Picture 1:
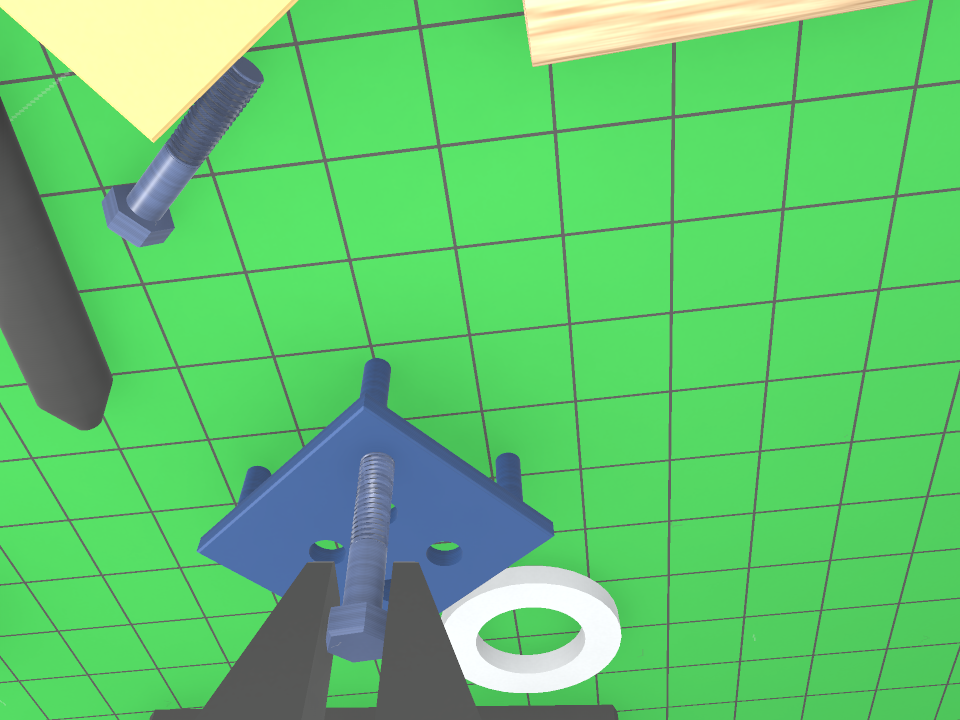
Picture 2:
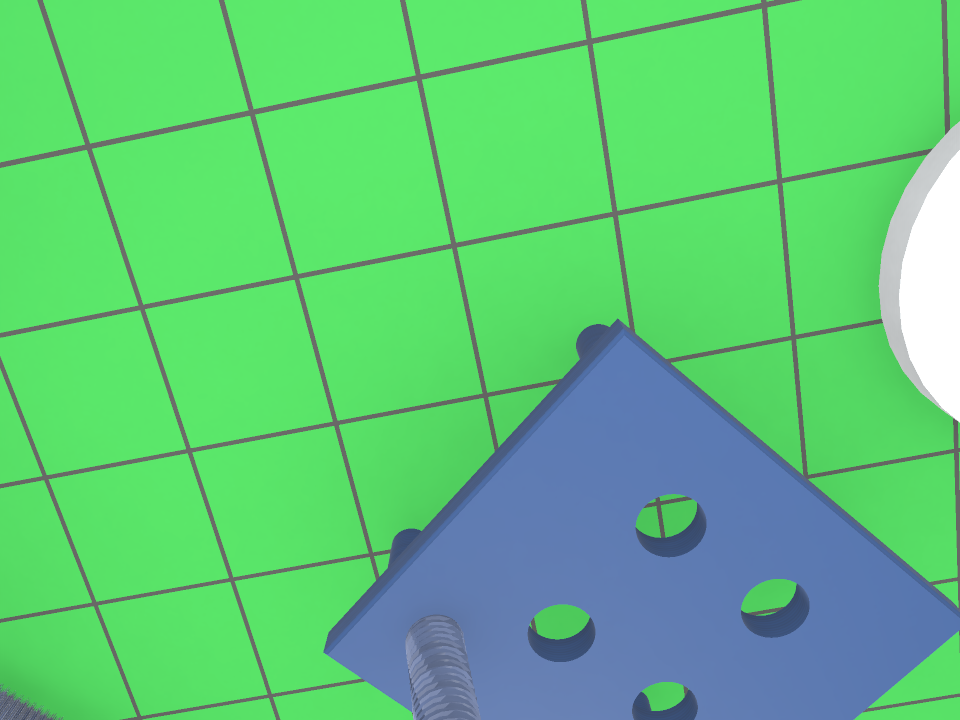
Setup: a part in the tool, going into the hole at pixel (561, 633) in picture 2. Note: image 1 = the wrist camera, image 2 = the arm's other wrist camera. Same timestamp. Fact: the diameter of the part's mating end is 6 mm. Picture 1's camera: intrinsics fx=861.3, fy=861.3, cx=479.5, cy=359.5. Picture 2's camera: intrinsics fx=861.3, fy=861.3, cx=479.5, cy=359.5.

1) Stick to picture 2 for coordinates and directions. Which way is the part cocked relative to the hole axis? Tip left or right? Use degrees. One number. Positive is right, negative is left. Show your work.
Tip at (434, 638)
10 mm back along its center line: (444, 706)
If it were straight, that would be at (429, 706)
The difference has a component of 15.5 px right
At about 11.07 px/mm, that's 15.5 / 11.07 = 1.4 mm
Its rear end leans asin(1.4 / 10) = 8° that way, so its tip points left
Answer: -8
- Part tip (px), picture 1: (377, 462)
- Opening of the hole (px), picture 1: (378, 512)
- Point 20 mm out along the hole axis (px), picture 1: (368, 605)
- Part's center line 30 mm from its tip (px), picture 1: (360, 626)
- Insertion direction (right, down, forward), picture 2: [0.00, -0.31, 0.95]
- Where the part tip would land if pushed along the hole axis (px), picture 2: (434, 634)
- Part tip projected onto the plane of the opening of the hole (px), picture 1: (378, 459)
